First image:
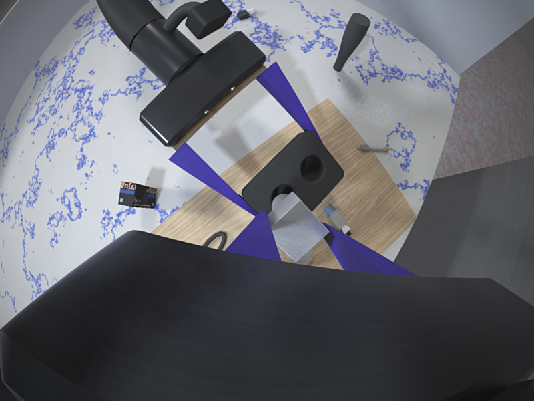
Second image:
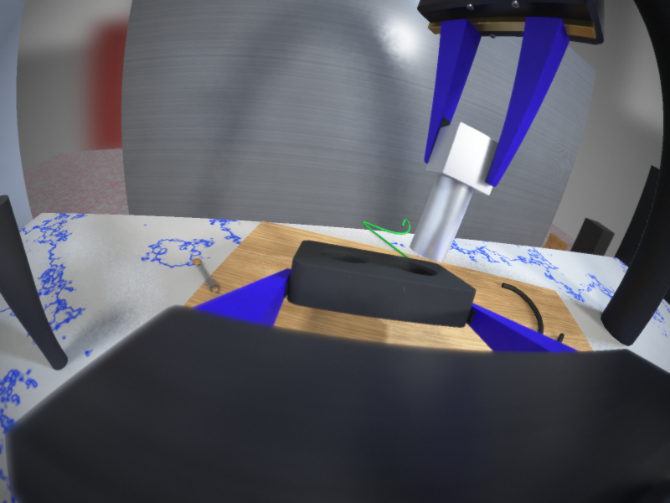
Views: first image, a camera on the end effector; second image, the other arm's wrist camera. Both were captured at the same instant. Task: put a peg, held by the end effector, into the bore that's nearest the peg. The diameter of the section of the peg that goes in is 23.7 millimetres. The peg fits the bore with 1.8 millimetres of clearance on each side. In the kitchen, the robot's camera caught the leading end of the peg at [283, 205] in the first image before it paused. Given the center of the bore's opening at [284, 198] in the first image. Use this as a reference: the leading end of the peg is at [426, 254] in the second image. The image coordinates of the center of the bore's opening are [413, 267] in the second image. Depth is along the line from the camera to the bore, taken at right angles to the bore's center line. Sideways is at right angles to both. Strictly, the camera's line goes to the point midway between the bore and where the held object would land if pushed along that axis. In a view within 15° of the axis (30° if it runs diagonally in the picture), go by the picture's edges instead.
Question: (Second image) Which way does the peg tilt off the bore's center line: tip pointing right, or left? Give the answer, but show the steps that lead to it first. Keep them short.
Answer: Tip at [426, 254]
50 mm back along its center line: [457, 178]
If it were straight, that would be at [443, 174]
The difference has a component of 14.5 px right
At about 1.63 px/mm, that's 14.5 / 1.63 = 8.9 mm
Its tail end leans asin(8.9 / 50) = 10° that way, so its tip points left
So: Left

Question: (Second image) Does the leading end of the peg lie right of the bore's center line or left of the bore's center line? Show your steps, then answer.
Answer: Tip at [426, 254], bore at [413, 267]
Gap along the axis ≈ 9.7 mm
Pushed straight in, it lands at [422, 269]
Its miss has a component of 9.3 px right
Scale that way ≈ 1.6 px/mm
Offset = 9.3 / 1.6 = 5.8 mm
So: Right

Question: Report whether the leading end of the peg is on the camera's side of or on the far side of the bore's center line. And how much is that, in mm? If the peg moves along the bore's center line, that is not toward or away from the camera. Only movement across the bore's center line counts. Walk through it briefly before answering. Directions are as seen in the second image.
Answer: The second image: tip at [426, 254], bore at [413, 267]
The first image: tip at [283, 205], bore at [284, 198]
Let g be the gap along the axis, d the offset away from the second image's camera, and s the offset to the right in the second image
s ≈ 5.8 mm
In the second image it looks 10.2 mm out along the axis: 0.98 g + 0.19 d = 10.2
In the first image it looks 2.7 mm out along the axis: 0.35 g + 0.75 d - 0.56 s = 2.7
Solving: g = 9.8 mm, d = 3.4 mm
So: Far side, 3.4 mm

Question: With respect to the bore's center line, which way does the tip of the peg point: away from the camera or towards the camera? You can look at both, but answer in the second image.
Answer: Away
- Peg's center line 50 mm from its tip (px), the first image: [291, 220]
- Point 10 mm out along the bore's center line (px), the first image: [287, 200]
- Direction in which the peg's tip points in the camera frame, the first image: [-0.05, -0.20, 0.98]
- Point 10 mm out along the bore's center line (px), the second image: [417, 252]
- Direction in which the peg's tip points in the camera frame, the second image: [-0.33, 0.90, 0.29]
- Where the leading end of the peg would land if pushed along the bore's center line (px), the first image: [281, 203]
